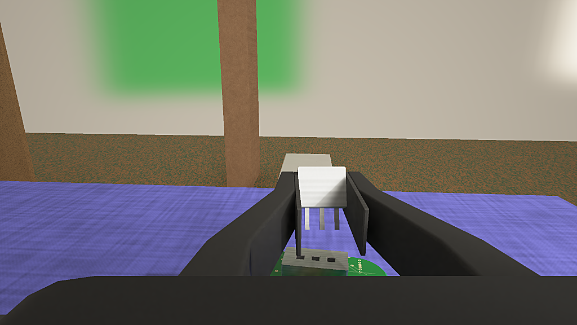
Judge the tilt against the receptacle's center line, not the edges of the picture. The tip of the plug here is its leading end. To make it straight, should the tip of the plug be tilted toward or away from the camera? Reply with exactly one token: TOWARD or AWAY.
AWAY

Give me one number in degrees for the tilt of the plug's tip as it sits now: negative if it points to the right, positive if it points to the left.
-3°

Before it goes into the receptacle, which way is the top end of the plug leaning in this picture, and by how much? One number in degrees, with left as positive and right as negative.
3°

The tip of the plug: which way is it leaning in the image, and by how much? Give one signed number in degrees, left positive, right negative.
-3°

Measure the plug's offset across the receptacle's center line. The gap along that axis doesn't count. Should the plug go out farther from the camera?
No

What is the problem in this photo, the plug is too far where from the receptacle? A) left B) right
B
